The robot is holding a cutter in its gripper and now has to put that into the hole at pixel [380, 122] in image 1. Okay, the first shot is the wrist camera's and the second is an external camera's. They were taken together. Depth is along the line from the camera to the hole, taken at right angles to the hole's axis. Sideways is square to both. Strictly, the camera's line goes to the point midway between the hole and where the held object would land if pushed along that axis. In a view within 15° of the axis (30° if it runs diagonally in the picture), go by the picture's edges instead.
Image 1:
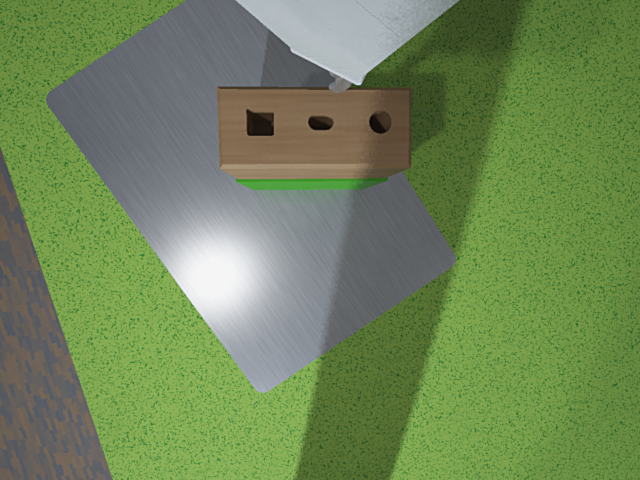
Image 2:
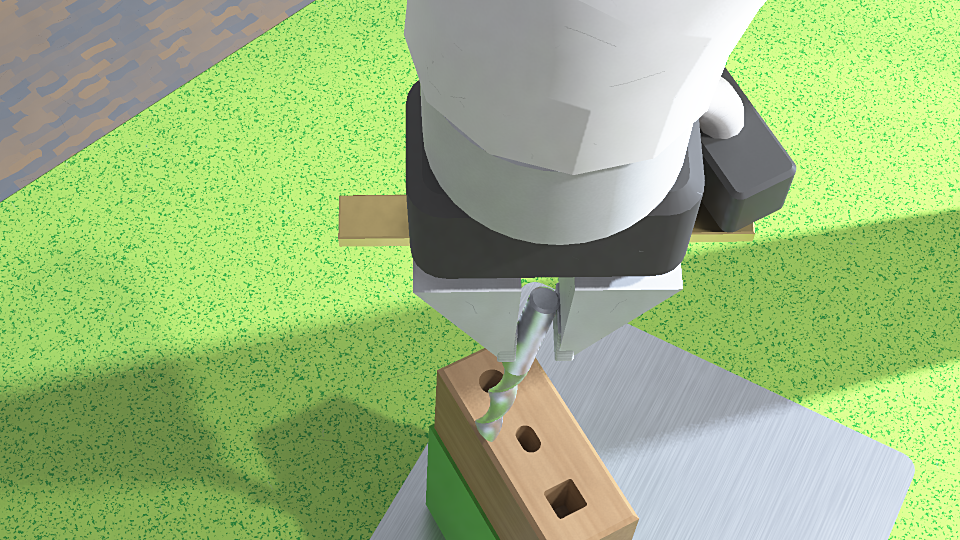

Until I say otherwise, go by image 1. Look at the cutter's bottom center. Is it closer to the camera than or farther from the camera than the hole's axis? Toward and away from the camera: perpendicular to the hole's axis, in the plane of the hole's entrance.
Farther
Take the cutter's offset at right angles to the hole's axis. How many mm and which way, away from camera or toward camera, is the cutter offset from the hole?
3 mm away from the camera.
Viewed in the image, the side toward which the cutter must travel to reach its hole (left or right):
Right
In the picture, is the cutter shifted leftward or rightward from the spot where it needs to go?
It's shifted leftward.
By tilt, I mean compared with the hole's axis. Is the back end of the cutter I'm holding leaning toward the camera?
Yes.
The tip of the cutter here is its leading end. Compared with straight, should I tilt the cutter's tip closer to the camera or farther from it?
Closer to the camera.
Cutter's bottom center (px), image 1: [340, 85]
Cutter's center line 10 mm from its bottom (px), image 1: [341, 80]
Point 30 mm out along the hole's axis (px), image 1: [397, 103]
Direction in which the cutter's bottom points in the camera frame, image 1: [0.02, -0.20, 0.98]
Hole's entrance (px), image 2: [492, 381]
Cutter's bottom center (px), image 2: [485, 431]
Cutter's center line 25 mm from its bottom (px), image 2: [497, 403]
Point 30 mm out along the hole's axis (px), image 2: [496, 346]
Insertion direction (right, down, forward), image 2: [-0.05, 0.52, 0.85]
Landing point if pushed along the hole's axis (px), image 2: [484, 437]
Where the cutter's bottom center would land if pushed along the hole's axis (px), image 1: [338, 89]
